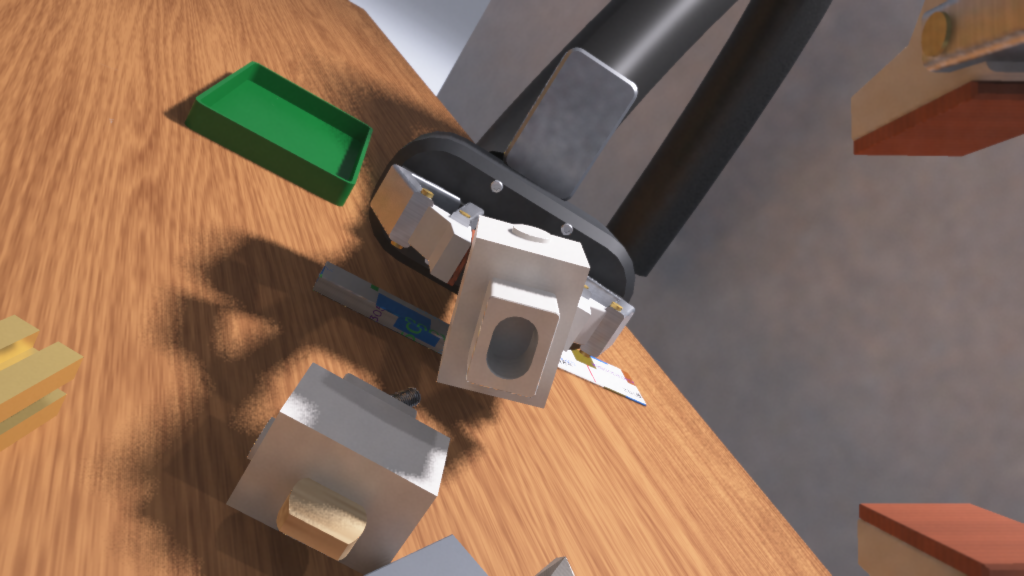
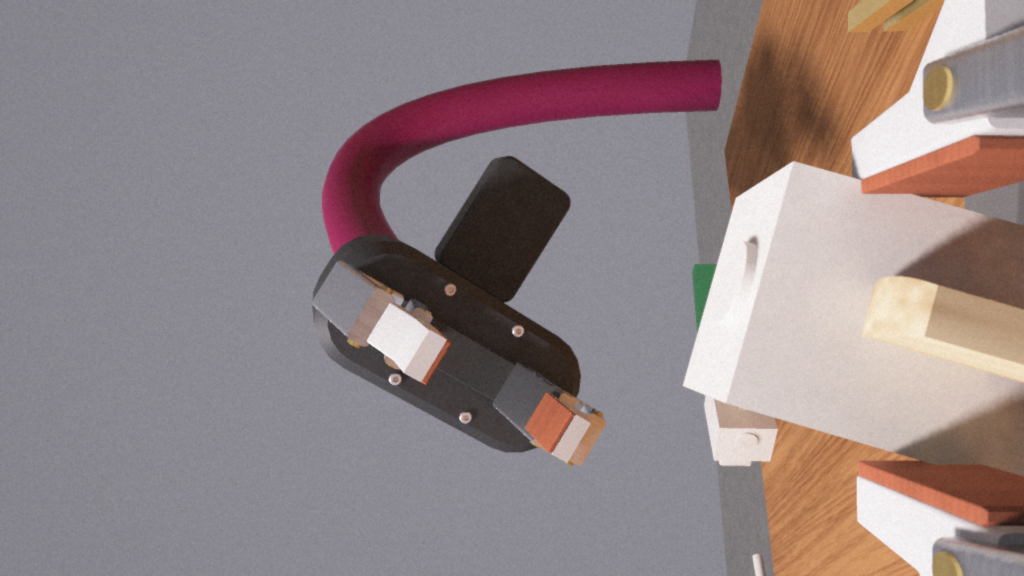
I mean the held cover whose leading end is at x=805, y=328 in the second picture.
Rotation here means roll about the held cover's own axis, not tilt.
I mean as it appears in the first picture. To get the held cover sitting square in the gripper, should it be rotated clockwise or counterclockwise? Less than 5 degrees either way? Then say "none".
Clockwise

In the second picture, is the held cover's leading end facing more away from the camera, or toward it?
Away

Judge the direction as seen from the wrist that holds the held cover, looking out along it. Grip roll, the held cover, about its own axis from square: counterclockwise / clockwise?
Clockwise
